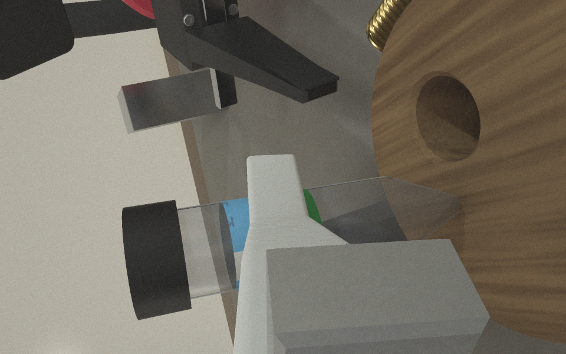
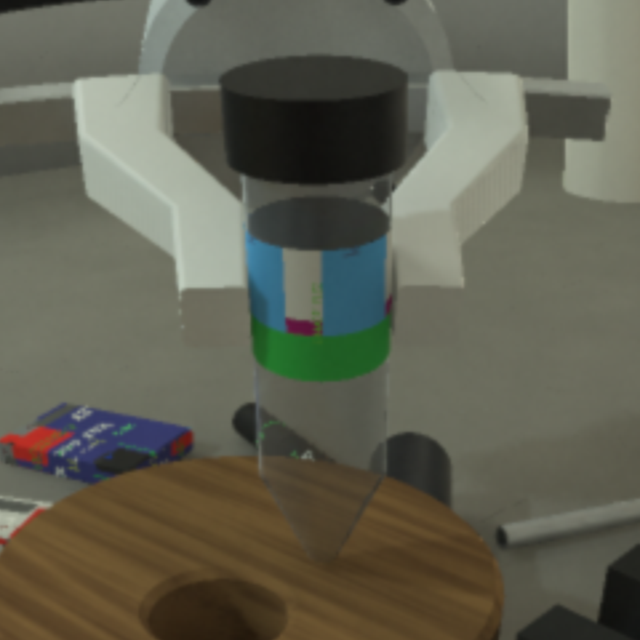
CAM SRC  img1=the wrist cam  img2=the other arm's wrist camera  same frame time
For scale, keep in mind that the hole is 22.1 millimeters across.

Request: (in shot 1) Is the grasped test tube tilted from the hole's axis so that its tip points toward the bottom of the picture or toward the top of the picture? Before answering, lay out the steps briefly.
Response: Tip at (453, 204)
50 mm back along its center line: (263, 238)
If it were straight, that would be at (277, 270)
The difference has a component of 33.2 px toward the top of the picture
At about 4.56 px/mm, that's 33.2 / 4.56 = 7.3 mm
Its rear end leans asin(7.3 / 50) = 8° that way, so its tip points toward the bottom of the picture
=> Down

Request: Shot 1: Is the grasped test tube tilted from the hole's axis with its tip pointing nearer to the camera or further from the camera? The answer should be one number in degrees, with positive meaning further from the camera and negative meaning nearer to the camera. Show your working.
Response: If it were straight, the grasped test tube would be seen about 51° from end-on
It's seen about 56° from end-on
Its rear end leans 56 - 51 = 5° further from the camera, so its tip points nearer to the camera
=> -5

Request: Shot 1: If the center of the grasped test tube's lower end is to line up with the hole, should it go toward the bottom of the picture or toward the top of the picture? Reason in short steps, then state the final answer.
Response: Tip at (453, 204), hole at (441, 120)
Gap along the axis ≈ 2.1 mm
Pushed straight in, it lands at (460, 202)
Its miss has a component of 83.1 px toward the bottom of the picture
Scale that way ≈ 3.94 px/mm
Offset = 83.1 / 3.94 = 21.1 mm
=> Up
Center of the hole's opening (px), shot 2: (218, 608)
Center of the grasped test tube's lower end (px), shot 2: (323, 553)
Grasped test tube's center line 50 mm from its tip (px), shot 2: (319, 277)
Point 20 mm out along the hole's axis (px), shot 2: (213, 494)
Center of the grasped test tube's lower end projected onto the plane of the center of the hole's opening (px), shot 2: (322, 564)

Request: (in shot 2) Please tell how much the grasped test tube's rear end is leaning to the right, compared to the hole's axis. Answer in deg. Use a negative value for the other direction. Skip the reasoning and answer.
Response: -1

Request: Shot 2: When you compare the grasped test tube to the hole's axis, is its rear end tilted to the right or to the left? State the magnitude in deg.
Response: Left, 1 deg
